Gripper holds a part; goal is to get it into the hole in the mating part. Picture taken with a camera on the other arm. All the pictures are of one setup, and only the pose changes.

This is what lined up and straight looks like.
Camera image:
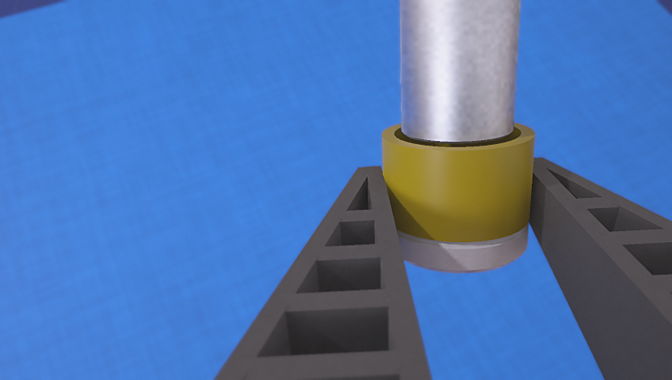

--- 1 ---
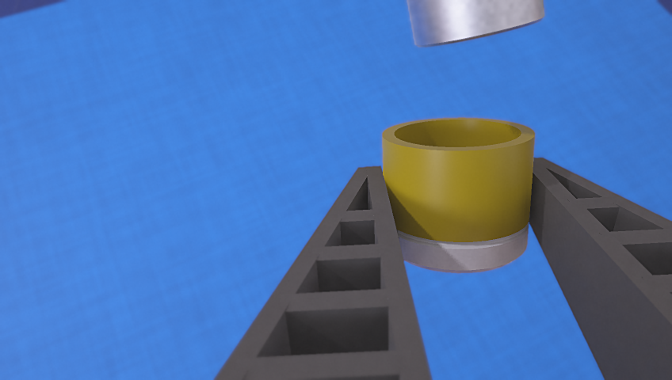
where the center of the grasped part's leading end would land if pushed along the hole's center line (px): [474, 141]
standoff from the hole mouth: 18.7 mm

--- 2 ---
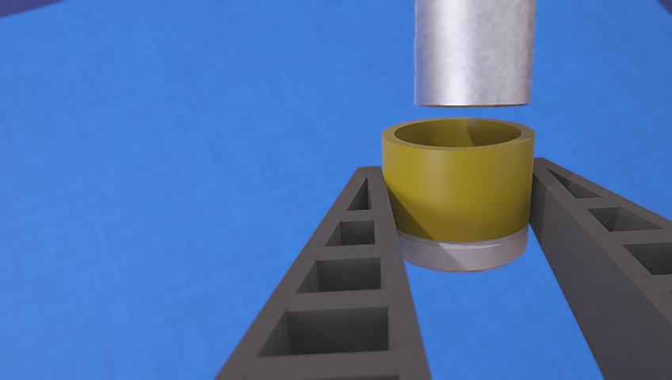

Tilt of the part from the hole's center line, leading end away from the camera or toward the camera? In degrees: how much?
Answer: 8 degrees toward
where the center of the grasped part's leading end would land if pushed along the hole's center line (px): [470, 133]
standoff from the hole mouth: 5.3 mm

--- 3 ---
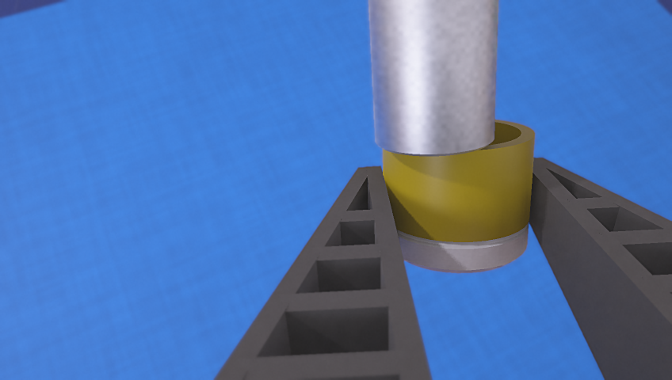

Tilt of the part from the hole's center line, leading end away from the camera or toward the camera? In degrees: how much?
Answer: 1 degree away
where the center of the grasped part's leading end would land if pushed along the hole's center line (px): [433, 142]
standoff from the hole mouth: 0.4 mm

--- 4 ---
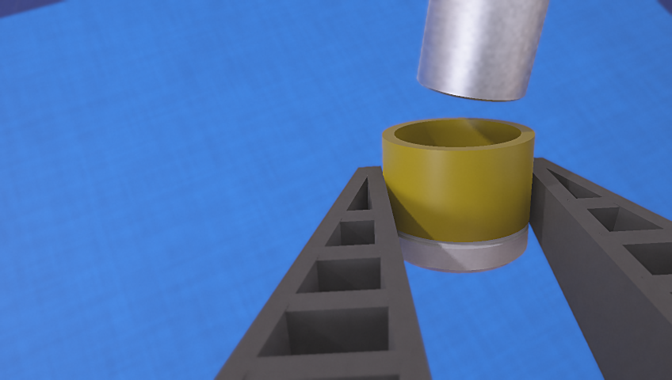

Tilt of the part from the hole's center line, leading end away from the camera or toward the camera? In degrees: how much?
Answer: 4 degrees away
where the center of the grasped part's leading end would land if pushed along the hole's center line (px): [468, 126]
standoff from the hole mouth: 7.9 mm

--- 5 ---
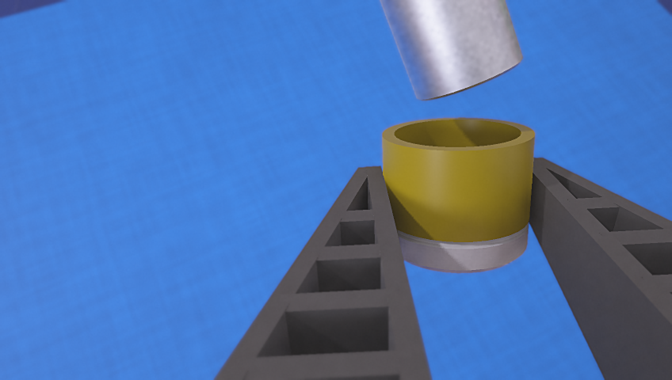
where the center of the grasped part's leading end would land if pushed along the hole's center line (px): [467, 127]
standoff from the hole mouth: 9.5 mm

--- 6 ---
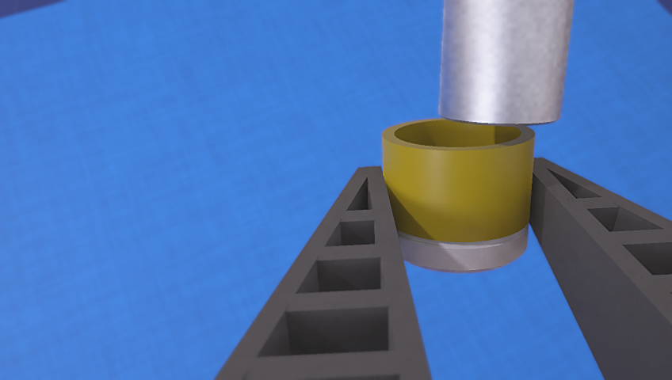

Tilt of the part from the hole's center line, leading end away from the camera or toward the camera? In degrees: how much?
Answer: 3 degrees toward
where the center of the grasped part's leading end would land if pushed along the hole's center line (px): [496, 136]
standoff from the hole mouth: 3.6 mm

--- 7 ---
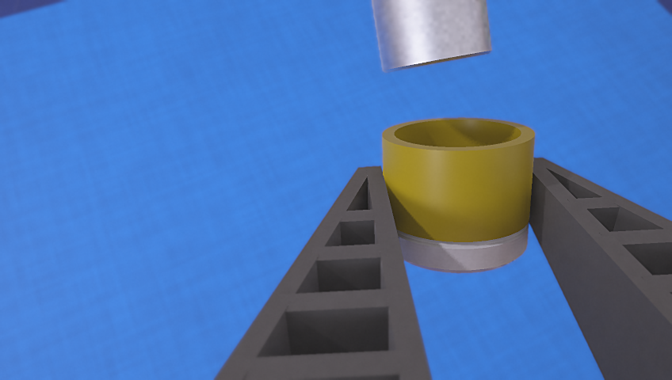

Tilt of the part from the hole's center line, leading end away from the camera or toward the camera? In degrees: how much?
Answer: 6 degrees toward
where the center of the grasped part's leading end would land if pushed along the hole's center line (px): [435, 127]
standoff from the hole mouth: 12.8 mm
